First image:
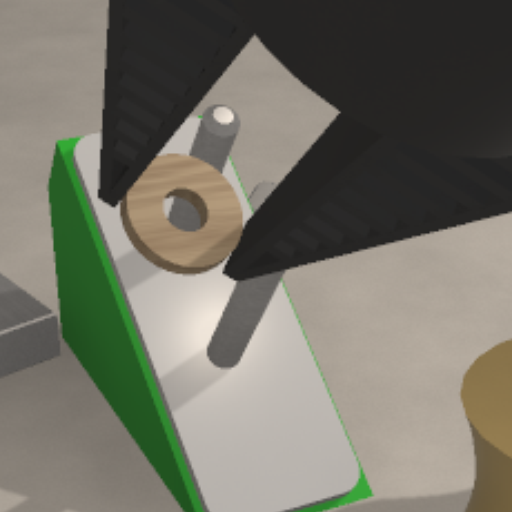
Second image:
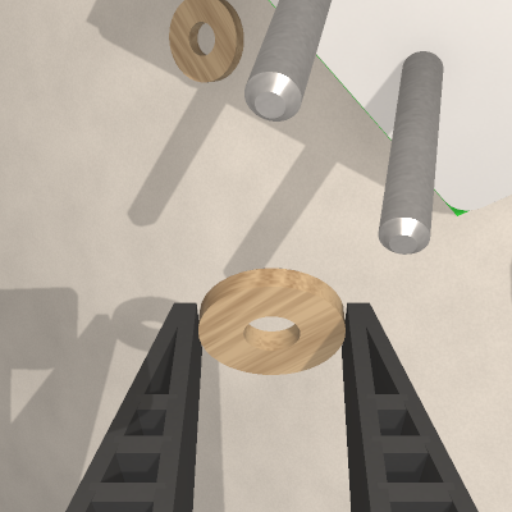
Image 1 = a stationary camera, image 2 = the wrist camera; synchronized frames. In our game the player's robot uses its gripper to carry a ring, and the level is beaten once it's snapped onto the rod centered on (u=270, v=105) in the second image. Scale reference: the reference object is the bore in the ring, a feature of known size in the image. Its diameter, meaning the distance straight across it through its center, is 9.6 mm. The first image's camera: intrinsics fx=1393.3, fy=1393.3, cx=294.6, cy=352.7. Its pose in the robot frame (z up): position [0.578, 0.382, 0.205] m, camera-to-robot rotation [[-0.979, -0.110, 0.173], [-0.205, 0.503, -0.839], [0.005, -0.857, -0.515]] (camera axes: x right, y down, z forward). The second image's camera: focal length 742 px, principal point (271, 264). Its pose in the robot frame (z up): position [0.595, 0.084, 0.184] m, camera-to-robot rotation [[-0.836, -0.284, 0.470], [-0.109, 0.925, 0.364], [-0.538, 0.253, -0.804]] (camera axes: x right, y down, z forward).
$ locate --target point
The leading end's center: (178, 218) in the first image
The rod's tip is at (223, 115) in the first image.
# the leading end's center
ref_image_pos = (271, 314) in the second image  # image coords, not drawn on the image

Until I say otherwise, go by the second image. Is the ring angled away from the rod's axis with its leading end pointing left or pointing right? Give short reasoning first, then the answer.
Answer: Leading end at (271, 314)
10 mm back along its center line: (271, 363)
If it were straight, that would be at (259, 361)
The difference has a component of 11.9 px right
At about 6.13 px/mm, that's 11.9 / 6.13 = 1.9 mm
Its tail end leans asin(1.9 / 10) = 11° that way, so its leading end points left
Final answer: Left
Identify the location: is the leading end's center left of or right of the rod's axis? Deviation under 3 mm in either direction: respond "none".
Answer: Right
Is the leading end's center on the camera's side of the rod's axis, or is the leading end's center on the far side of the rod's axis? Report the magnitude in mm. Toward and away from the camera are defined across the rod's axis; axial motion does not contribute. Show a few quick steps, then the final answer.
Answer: The second image: leading end at (271, 314), rod at (270, 105)
The first image: leading end at (178, 218), rod at (223, 115)
Let g be the gap along the axis, d the offset away from the second image's camera, and s the offset to the right in the second image
s ≈ 9.4 mm
In the second image it looks 33.1 mm out along the axis: 0.6 g + 0.8 d - 0.06 s = 33.1
In the first image it looks -22.4 mm out along the axis: 0.62 g - 0.75 d - 0.23 s = -22.4
Solving: g = 9.6 mm, d = 34.9 mm
Final answer: 34.9 mm to the far side
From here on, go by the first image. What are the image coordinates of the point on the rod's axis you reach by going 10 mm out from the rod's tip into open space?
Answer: (233, 87)
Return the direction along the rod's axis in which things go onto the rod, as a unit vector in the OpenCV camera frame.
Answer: [-0.26, 0.44, 0.86]
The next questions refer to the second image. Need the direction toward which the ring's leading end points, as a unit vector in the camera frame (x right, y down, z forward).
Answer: [0.00, -0.74, 0.67]
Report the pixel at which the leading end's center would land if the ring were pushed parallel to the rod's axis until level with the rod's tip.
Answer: (282, 273)
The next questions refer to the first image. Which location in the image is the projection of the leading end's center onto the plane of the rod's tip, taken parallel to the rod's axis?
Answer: (169, 243)
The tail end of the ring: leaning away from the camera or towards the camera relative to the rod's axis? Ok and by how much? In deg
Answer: 2° towards
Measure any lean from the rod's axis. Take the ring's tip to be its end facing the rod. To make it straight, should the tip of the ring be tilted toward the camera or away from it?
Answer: The tip should be tilted 2° toward the camera.
